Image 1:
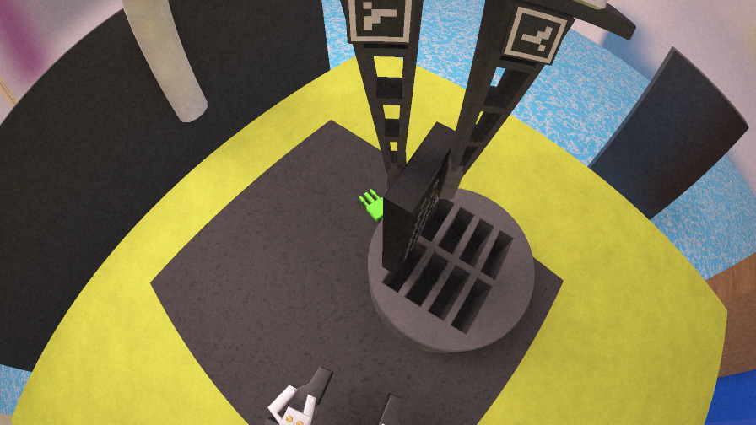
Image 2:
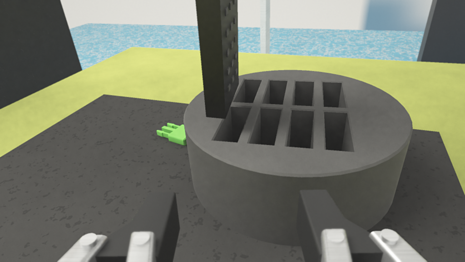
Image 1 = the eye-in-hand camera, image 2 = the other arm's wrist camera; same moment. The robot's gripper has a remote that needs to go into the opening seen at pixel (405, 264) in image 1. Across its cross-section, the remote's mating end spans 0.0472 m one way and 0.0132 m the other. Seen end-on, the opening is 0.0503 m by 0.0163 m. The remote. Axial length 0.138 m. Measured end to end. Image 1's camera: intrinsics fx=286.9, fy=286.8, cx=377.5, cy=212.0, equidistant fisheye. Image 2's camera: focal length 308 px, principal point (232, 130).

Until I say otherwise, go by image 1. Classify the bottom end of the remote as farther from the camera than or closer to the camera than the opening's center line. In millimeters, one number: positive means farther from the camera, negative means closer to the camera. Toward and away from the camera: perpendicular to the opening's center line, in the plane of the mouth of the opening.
9.2
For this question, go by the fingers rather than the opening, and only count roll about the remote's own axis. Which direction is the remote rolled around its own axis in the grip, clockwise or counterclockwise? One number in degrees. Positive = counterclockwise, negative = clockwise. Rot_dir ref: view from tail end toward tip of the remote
-31
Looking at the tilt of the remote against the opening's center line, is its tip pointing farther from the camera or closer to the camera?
farther
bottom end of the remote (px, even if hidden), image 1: (403, 248)
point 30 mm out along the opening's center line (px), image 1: (409, 252)
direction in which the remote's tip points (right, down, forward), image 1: [0.01, 0.38, 0.92]
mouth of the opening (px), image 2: (233, 121)
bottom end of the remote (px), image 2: (223, 100)
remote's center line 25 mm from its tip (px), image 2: (222, 67)
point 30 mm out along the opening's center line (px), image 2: (231, 82)
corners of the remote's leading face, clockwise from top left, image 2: (222, 84), (237, 85), (224, 118), (207, 117)
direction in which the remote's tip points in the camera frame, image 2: [0.02, 0.80, 0.60]
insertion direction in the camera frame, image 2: [0.05, 0.86, 0.51]
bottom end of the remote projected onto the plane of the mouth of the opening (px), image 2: (224, 116)
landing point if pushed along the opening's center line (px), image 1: (402, 253)
